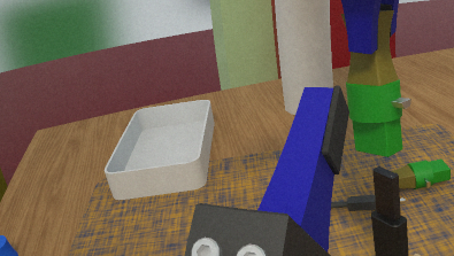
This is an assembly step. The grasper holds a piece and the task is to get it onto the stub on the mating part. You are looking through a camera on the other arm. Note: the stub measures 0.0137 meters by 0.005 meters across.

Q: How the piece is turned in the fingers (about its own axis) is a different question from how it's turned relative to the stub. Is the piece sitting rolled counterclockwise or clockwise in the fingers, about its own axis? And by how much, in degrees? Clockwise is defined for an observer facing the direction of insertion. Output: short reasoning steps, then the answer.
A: Across its lower end, its midline runs from (362, 147) to (396, 153)
Square in the fingers, that would run from (359, 149) to (399, 151)
So it's rolled about 17° clockwise
Answer: 17 degrees clockwise
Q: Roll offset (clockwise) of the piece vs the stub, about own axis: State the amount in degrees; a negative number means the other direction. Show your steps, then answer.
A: Across its lower end, its midline runs from (362, 147) to (396, 153)
Matched to the stub, that would run from (364, 146) to (394, 154)
So it's rolled about 6° counterclockwise
Answer: -6
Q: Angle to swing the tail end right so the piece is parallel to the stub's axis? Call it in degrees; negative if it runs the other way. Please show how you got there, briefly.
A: Lower end at (379, 150)
30 mm back along its center line: (373, 89)
If it were straight, that would be at (375, 91)
The difference has a component of 2.4 px left
At about 2.16 px/mm, that's 2.4 / 2.16 = 1.1 mm
Its tail end leans asin(1.1 / 30) = 2° that way, so its lower end points right
Answer: 2
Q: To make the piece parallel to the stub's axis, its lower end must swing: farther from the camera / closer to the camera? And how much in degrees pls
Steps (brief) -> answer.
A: Lower end at (379, 150)
30 mm back along its center line: (373, 89)
If it were straight, that would be at (375, 91)
The difference has a component of 3.1 px farther from the camera
At about 0.75 px/mm, that's 3.1 / 0.75 = 4.1 mm
Its tail end leans asin(4.1 / 30) = 8° that way, so its lower end points closer to the camera
Answer: 8 degrees farther
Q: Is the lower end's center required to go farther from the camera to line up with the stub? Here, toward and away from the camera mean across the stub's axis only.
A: Yes
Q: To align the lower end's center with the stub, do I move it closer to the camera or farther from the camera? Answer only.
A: Farther
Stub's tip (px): (385, 170)
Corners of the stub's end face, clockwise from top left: (373, 168), (379, 165), (397, 173), (391, 176)
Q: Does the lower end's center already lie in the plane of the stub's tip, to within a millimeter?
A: No
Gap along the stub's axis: 14.5 mm
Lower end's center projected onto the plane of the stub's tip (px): (380, 175)
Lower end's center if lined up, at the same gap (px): (383, 145)
